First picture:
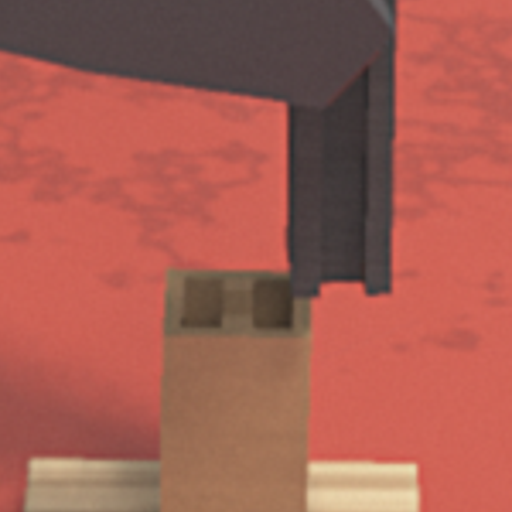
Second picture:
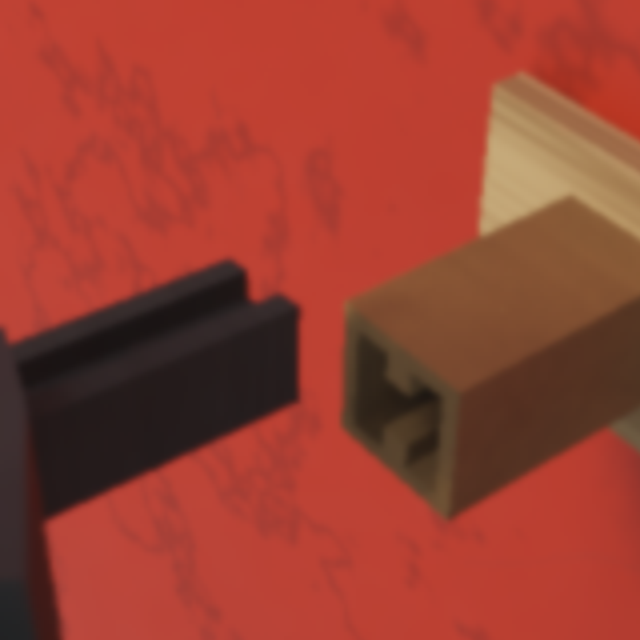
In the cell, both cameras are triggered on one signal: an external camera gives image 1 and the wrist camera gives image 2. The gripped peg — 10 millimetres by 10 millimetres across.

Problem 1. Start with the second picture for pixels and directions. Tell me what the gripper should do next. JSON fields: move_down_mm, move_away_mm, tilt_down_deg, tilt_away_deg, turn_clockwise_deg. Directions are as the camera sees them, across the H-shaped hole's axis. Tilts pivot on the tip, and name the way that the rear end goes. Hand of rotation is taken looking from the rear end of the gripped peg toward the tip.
{"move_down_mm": 11.6, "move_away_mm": -2.3, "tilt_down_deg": 2, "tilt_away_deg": 3, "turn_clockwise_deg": 5}
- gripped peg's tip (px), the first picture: (338, 272)
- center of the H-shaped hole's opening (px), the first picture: (238, 302)
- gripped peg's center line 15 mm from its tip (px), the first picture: (340, 144)
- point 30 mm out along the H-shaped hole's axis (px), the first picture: (243, 39)
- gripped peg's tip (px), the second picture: (265, 329)
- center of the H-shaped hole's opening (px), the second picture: (396, 411)
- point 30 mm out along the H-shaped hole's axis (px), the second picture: (102, 568)
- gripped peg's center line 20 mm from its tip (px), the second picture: (65, 415)
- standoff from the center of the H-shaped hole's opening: 7 mm
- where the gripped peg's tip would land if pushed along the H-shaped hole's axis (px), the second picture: (326, 300)
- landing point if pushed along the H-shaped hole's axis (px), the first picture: (336, 331)
